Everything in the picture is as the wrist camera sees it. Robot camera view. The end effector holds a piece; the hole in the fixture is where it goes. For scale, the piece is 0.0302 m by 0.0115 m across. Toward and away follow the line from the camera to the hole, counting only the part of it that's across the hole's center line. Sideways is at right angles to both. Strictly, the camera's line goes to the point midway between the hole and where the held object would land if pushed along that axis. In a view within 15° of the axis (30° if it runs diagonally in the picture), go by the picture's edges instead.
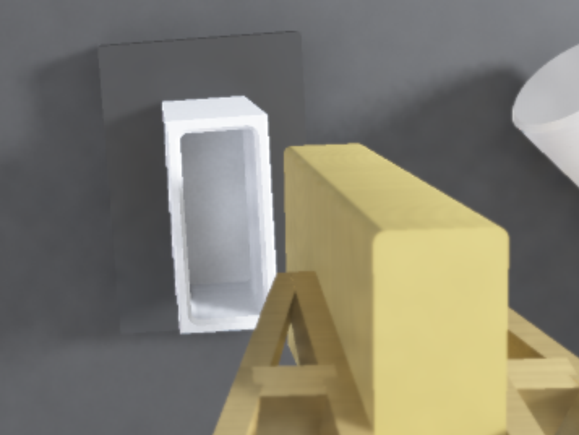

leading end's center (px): (325, 247)
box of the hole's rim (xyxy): [179, 129, 265, 321]
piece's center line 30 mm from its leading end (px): (410, 358)
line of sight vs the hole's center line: 20°
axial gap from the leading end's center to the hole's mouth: 8.2 mm
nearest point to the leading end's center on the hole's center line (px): (229, 245)
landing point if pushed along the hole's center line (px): (311, 229)
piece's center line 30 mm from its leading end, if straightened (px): (410, 358)

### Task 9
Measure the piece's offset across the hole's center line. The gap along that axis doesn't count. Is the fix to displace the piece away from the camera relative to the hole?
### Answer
No

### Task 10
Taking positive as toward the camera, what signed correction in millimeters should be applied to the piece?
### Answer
+7.1 mm

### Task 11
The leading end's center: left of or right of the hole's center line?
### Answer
right

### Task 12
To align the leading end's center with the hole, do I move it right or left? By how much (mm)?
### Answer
left, 11.9 mm

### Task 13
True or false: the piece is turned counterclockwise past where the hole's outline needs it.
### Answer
False

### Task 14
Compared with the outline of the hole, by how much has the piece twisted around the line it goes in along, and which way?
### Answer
Clockwise, 2°.
